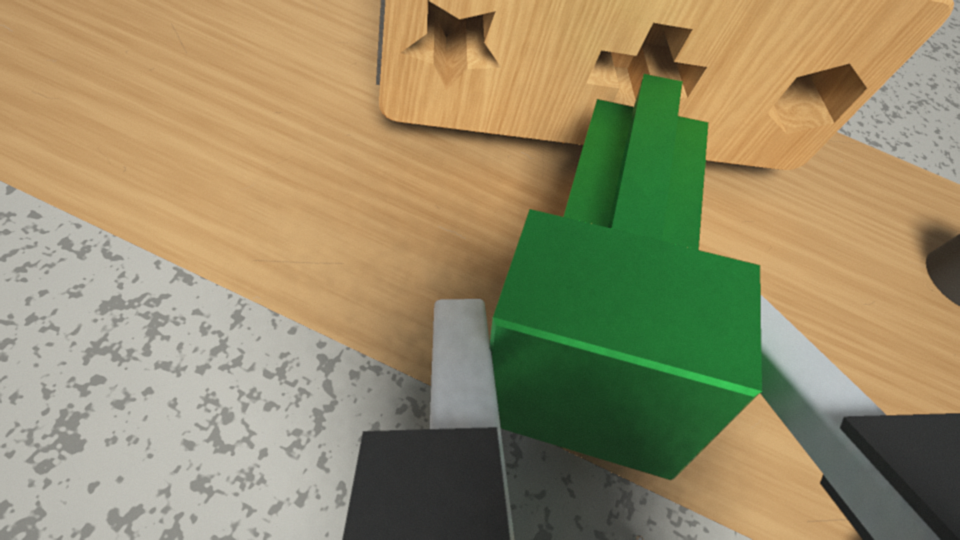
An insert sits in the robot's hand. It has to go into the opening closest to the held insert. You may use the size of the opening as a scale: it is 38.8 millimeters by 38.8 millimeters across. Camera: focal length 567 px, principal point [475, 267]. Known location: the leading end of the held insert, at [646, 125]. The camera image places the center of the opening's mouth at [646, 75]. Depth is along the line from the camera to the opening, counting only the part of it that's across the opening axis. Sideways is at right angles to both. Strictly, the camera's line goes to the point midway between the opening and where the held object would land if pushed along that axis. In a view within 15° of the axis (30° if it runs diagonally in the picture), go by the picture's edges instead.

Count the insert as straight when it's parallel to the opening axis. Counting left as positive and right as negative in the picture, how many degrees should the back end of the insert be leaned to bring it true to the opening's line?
-14°

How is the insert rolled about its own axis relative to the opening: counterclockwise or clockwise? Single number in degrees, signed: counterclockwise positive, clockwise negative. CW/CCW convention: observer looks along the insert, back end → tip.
10

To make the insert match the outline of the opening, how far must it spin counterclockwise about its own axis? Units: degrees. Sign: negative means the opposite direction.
-10

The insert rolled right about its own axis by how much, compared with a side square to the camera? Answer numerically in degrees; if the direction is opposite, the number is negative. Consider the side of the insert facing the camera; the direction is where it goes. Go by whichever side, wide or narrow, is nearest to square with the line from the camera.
7

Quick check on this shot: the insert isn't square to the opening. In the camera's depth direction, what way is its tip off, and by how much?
Away from the camera, 13°

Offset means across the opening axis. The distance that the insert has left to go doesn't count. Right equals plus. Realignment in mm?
4.1 mm

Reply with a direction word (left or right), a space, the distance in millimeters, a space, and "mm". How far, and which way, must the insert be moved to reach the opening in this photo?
right 4.1 mm

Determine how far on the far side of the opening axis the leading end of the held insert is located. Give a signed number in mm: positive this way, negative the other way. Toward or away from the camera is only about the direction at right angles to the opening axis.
6.4

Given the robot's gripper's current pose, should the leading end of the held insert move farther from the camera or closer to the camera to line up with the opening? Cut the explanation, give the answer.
Closer
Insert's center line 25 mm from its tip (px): [638, 172]
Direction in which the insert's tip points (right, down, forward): [0.29, -0.75, 0.59]
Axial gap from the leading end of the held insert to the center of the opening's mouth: 16.4 mm
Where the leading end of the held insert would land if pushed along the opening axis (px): [638, 92]
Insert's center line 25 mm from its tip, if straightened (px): [661, 180]
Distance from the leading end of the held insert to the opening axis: 7.6 mm
